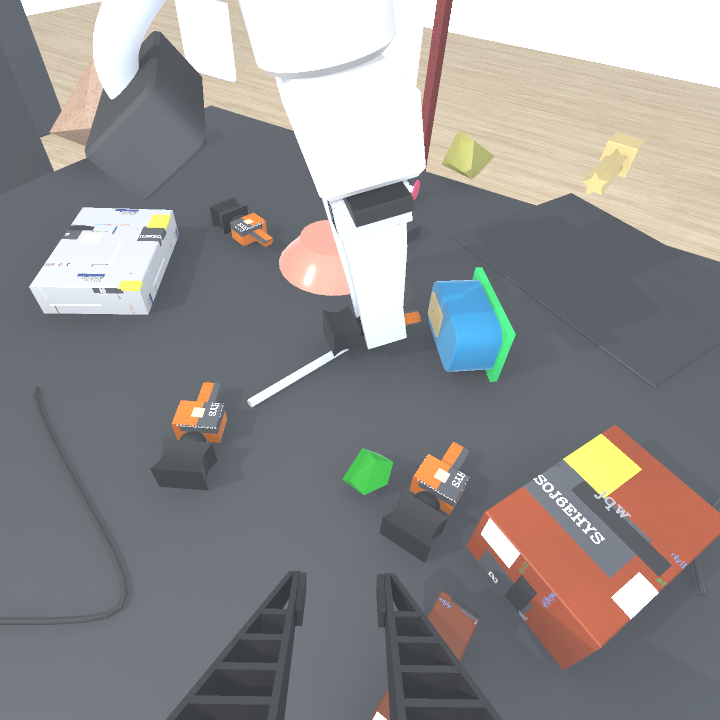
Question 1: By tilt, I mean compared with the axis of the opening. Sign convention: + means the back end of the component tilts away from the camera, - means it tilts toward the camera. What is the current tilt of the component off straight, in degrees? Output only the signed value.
-8.1

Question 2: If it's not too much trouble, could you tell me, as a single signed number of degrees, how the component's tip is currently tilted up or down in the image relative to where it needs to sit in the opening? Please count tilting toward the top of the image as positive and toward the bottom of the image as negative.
+7.9°
